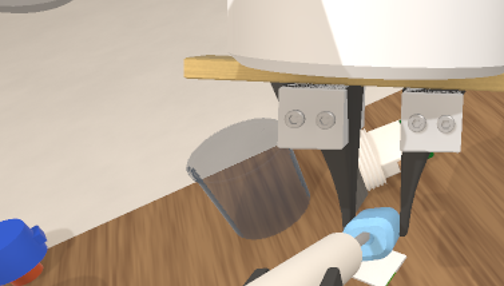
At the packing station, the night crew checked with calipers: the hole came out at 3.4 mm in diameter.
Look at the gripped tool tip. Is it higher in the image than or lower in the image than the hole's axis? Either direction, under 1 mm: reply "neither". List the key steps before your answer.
Tip at (369, 233), hole at (368, 239)
Gap along the axis ≈ 0.2 mm
Pushed straight in, it lands at (369, 233)
Its miss has a component of 5.7 px up in the image
Scale that way ≈ 3.63 px/mm
Offset = 5.7 / 3.63 = 1.6 mm
Final answer: higher
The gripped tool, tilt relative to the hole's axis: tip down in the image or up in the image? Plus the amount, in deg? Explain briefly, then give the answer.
Tip at (369, 233)
30 mm back along its center line: (328, 264)
If it were straight, that would be at (341, 268)
The difference has a component of 3.8 px up in the image
At about 4.67 px/mm, that's 3.8 / 4.67 = 0.8 mm
Its tail end leans asin(0.8 / 30) = 2° that way, so its tip points down in the image
Final answer: down, 2°
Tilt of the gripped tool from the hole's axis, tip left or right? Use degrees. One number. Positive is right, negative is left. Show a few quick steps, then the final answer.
Tip at (369, 233)
30 mm back along its center line: (328, 264)
If it were straight, that would be at (341, 268)
The difference has a component of 13.2 px left
At about 4.69 px/mm, that's 13.2 / 4.69 = 2.8 mm
Its tail end leans asin(2.8 / 30) = 5° that way, so its tip points right
Final answer: +5
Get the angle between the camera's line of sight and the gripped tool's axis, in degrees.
20°
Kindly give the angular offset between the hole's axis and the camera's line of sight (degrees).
18°
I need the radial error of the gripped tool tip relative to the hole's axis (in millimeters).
1.6 mm
